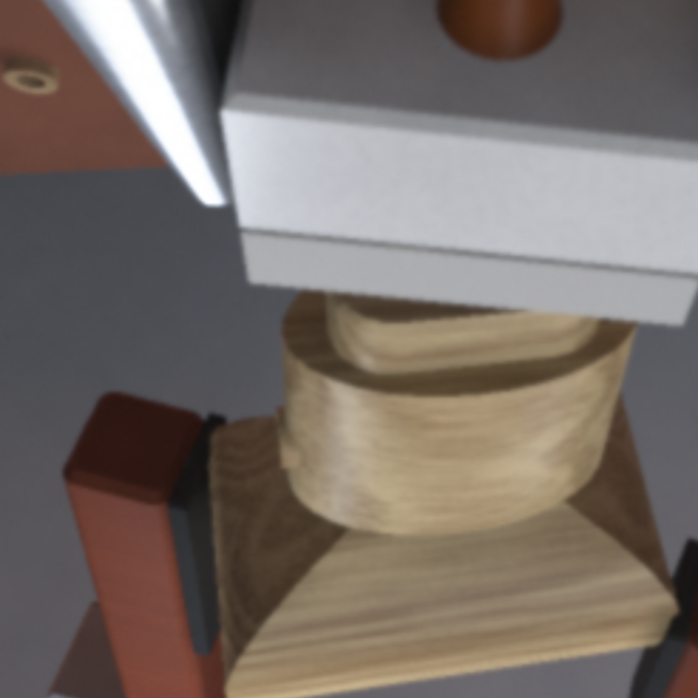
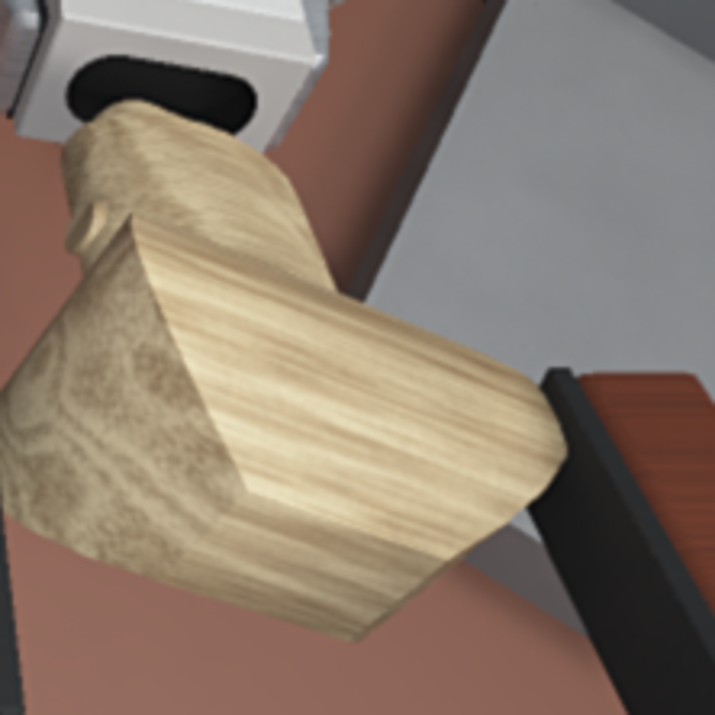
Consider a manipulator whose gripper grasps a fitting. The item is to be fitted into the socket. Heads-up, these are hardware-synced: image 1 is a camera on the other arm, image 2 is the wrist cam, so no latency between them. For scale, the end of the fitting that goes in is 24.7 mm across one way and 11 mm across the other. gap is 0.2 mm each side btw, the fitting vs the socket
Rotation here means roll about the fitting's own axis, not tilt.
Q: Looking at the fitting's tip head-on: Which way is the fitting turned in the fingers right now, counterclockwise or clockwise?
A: counterclockwise
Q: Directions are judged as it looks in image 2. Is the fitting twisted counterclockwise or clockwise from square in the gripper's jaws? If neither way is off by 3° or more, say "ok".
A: clockwise
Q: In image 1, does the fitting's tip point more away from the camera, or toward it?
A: toward
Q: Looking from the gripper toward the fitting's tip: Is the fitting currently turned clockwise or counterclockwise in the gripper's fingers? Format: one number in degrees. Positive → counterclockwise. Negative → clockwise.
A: -24.6
